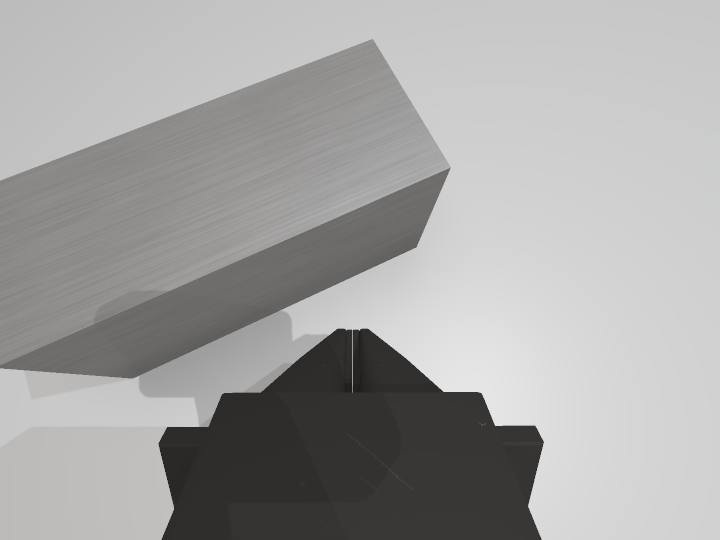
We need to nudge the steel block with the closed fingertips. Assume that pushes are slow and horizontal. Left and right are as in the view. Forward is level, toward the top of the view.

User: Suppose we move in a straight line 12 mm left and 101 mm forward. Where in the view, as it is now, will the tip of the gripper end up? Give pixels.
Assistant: (327, 101)

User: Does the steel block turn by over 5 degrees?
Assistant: Yes.

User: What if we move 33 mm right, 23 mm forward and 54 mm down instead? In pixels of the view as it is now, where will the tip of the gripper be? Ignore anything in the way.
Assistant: (419, 304)

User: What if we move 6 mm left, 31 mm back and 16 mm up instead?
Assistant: (332, 430)
